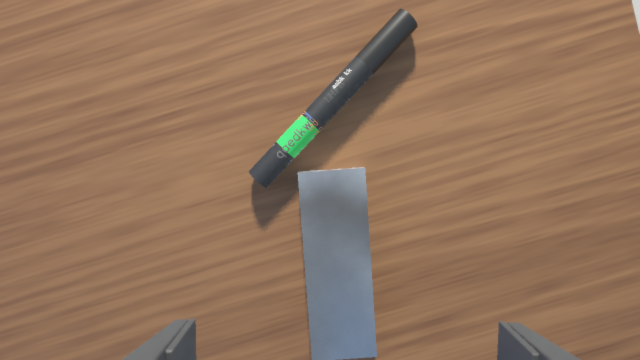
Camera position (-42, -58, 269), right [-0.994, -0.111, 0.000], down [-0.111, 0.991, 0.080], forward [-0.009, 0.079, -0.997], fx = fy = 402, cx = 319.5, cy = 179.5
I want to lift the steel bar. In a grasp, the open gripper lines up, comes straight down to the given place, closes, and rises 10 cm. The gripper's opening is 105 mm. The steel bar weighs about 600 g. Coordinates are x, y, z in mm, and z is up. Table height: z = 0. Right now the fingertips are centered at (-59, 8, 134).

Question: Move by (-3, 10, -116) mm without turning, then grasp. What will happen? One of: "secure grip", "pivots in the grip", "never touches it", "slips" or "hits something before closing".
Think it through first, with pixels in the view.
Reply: Open fingertips: (256, 269) and (420, 270)
Their height above the table: 18 mm
Way in: clear.
Between the pads: nothing. They close 4 mm short of it.
Answer: never touches it

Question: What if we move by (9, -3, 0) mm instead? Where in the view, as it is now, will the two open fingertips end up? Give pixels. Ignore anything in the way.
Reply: (170, 329) and (471, 331)

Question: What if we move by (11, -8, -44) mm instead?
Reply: (204, 274) and (434, 276)

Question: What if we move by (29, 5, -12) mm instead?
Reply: (129, 330) and (406, 332)
